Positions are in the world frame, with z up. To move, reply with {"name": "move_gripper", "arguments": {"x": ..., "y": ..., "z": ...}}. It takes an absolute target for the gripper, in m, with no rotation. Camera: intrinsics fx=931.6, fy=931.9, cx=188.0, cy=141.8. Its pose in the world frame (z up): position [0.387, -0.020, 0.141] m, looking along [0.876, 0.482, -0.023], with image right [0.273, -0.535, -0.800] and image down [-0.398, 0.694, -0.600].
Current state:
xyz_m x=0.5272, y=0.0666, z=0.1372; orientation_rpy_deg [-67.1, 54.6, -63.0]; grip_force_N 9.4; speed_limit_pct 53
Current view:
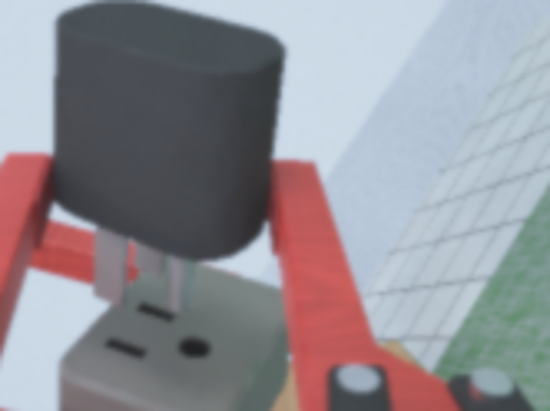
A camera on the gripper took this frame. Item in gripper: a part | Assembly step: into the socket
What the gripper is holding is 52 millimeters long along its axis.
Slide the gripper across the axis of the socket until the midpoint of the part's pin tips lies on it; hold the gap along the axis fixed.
{"name": "move_gripper", "arguments": {"x": 0.5268, "y": 0.0650, "z": 0.1343}}
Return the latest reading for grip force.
9.4 N
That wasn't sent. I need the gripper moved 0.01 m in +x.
{"name": "move_gripper", "arguments": {"x": 0.5372, "y": 0.0666, "z": 0.1372}}
